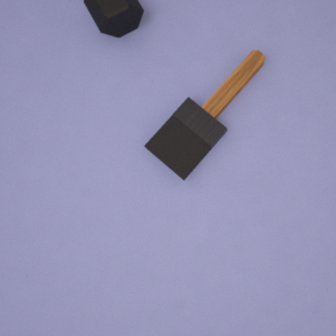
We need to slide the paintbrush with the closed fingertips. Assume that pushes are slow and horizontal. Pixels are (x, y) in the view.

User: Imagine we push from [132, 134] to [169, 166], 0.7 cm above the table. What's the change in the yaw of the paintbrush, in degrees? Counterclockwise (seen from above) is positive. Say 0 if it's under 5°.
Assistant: 25
